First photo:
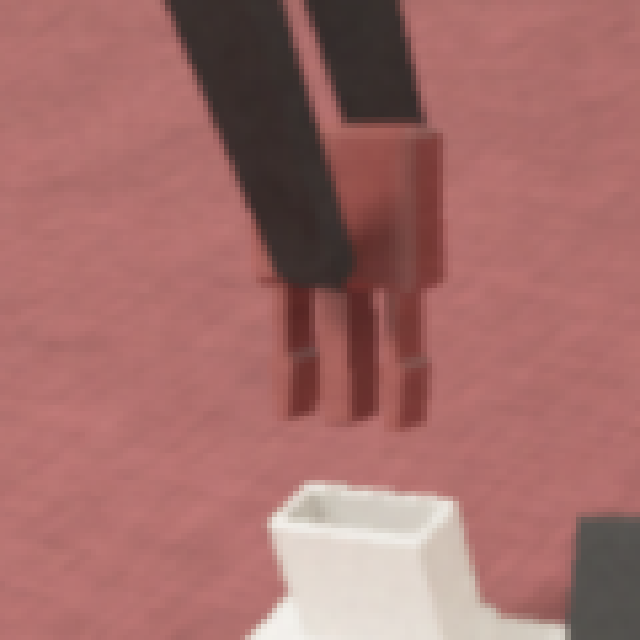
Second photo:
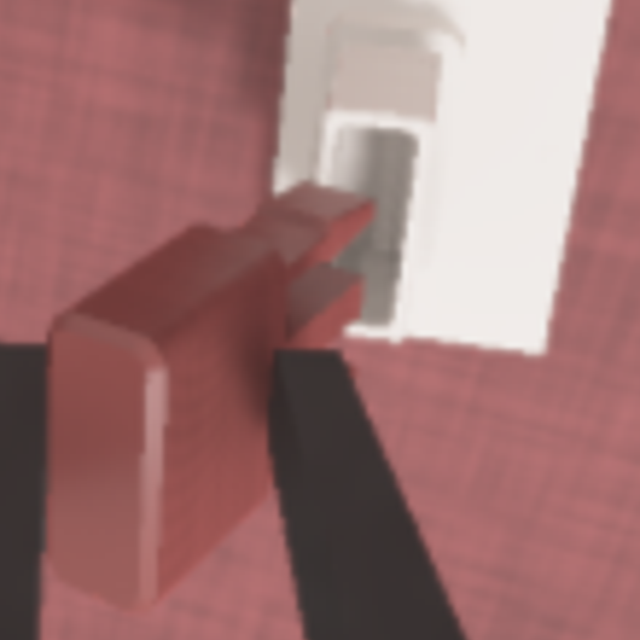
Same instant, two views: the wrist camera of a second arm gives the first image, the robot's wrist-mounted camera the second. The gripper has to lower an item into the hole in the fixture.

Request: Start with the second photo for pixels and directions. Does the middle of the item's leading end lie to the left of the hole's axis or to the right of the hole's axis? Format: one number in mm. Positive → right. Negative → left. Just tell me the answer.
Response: -2.3
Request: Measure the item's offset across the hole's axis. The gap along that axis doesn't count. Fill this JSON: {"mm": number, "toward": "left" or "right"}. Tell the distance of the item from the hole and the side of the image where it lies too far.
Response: {"mm": 2.3, "toward": "left"}
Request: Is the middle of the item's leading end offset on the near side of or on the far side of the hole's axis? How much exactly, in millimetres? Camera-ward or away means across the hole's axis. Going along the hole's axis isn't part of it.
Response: near side, 0.2 mm
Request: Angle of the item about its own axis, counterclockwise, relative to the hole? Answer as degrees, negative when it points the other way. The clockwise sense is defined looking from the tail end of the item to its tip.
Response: +1
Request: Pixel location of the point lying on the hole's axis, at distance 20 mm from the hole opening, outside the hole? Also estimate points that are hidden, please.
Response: (346, 327)
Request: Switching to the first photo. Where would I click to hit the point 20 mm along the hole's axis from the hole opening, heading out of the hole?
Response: (327, 382)
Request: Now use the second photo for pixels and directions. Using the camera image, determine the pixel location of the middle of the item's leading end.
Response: (329, 283)
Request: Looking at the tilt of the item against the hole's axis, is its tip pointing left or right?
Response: right
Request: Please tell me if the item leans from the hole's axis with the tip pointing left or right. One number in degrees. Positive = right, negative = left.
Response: +21
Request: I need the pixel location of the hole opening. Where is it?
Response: (365, 229)
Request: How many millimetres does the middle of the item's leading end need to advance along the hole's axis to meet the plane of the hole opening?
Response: 12.9 mm
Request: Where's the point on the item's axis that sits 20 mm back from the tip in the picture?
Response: (218, 374)
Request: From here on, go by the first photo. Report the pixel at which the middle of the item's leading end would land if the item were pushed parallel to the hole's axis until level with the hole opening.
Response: (372, 503)
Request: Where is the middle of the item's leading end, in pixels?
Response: (350, 421)
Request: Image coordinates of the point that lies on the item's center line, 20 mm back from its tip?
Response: (347, 268)
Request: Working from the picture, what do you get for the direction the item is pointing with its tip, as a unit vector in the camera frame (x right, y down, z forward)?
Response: [0.00, 0.98, 0.21]
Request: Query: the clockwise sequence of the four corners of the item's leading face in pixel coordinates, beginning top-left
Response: (274, 419), (306, 411), (427, 422), (398, 432)
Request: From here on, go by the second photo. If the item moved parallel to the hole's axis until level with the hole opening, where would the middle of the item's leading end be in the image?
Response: (342, 223)
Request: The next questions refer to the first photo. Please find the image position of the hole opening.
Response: (361, 512)
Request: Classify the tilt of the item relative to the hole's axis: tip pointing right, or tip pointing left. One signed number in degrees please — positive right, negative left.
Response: -13
